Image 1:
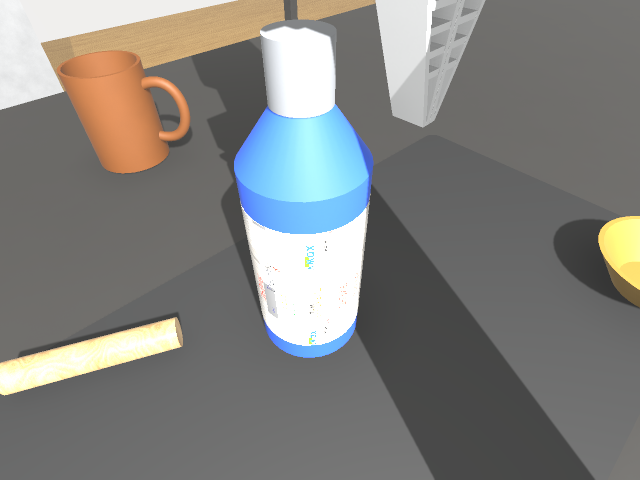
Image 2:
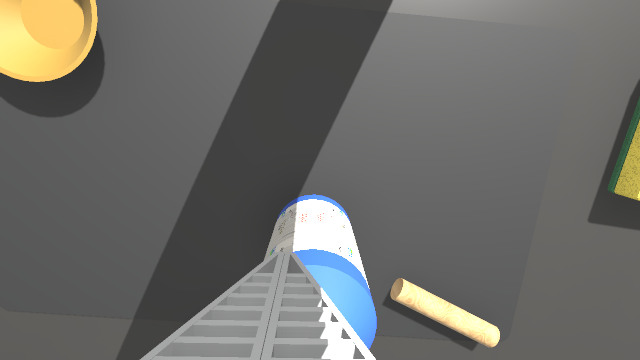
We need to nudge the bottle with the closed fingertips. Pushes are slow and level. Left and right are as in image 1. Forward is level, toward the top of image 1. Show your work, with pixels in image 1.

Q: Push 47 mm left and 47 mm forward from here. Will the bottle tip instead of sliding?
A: Center of mass: (307, 239)
Path: (413, 118) to (288, 69)
The push is 159 mm up, and the edge of the base is 32 mm past the center of mass.
Tipping takes table friction over about 0.2, and most tables have more.
Answer: Yes.
